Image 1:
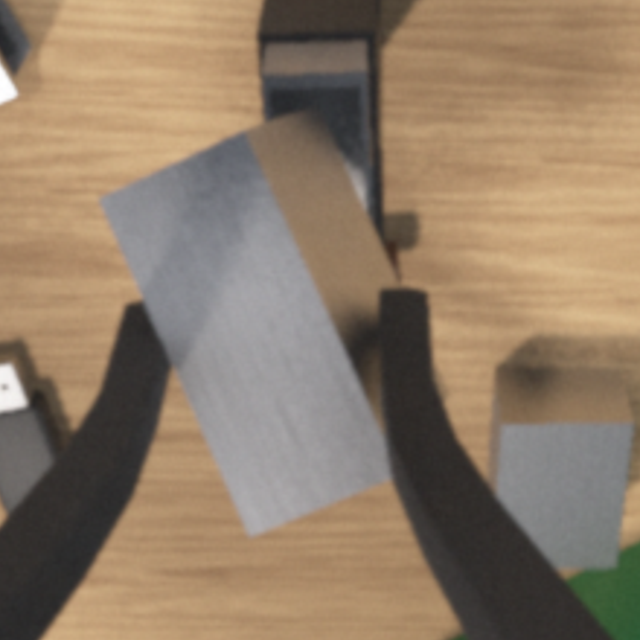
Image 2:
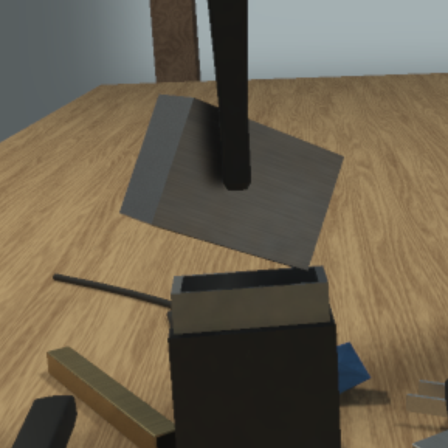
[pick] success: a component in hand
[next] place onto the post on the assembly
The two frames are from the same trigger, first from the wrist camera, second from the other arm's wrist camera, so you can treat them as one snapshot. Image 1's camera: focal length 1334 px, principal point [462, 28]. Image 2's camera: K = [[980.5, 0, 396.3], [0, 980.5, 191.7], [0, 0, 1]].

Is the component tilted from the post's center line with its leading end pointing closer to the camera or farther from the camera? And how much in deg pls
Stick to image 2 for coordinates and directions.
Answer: 14° closer
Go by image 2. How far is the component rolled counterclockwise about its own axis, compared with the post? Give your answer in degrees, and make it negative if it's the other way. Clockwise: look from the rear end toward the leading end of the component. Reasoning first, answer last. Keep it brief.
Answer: Across its leading end, its midline runs from [134, 219] to [287, 264]
Matched to the post, that would run from [127, 216] to [299, 269]
So it's rolled about 26° counterclockwise
Final answer: 26
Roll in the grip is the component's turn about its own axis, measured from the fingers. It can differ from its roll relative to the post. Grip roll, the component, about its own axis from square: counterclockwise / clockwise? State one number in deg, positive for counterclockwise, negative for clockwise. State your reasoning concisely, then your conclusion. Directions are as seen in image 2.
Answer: Across its leading end, its midline runs from [134, 219] to [287, 264]
Square in the fingers, that would run from [127, 216] to [298, 269]
So it's rolled about 23° counterclockwise
Final answer: 23
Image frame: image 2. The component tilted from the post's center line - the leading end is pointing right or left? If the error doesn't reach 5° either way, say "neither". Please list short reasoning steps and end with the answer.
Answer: Leading end at [215, 243]
20 mm back along its center line: [241, 163]
If it were straight, that would be at [209, 160]
The difference has a component of 31.6 px right
At about 4.29 px/mm, that's 31.6 / 4.29 = 7.4 mm
Its rear end leans asin(7.4 / 20) = 22° that way, so its leading end points left
Final answer: left
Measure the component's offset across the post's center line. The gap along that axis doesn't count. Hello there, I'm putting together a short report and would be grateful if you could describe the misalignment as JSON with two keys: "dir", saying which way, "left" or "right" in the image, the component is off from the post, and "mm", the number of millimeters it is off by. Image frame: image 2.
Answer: {"dir": "left", "mm": 7.6}
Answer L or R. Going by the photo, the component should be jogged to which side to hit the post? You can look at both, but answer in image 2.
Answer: R
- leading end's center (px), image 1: [320, 277]
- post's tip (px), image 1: [320, 192]
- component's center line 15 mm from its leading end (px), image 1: [286, 304]
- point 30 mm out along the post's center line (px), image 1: [311, 322]
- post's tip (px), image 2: [249, 279]
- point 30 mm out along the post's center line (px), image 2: [242, 156]
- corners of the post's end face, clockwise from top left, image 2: [173, 276], [323, 265], [328, 282], [170, 294]
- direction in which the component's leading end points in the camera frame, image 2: [-0.30, 0.95, -0.08]
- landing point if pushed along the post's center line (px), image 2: [217, 281]
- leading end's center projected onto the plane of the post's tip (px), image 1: [322, 239]
